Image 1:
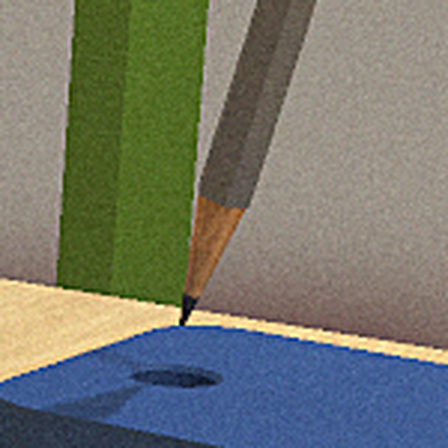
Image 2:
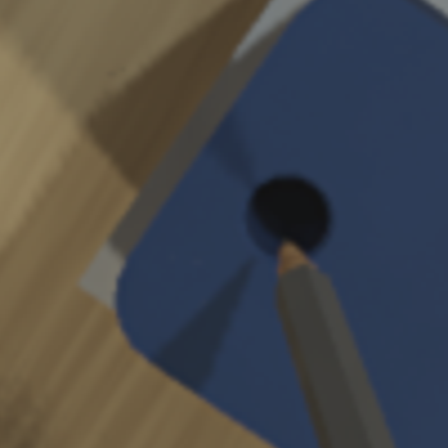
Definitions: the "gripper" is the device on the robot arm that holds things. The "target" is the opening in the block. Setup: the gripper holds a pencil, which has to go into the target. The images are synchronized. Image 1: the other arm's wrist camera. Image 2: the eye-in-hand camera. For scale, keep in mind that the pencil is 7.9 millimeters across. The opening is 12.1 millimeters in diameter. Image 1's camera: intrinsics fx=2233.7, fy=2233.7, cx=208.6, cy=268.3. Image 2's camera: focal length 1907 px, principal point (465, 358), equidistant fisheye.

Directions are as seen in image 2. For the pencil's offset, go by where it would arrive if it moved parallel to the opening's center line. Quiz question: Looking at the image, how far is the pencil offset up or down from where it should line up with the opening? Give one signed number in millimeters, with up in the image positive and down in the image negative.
-1.6 mm

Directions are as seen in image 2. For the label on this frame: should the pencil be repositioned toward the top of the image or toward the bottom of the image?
Top

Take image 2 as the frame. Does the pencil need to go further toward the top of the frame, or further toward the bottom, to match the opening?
Further toward the top

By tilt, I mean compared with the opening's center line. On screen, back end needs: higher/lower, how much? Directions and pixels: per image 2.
Higher, 10°

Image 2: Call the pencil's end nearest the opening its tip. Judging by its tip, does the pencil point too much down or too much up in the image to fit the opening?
up

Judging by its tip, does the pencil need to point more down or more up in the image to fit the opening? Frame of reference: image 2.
down

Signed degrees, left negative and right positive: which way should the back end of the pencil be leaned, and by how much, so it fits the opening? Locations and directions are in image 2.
-11°
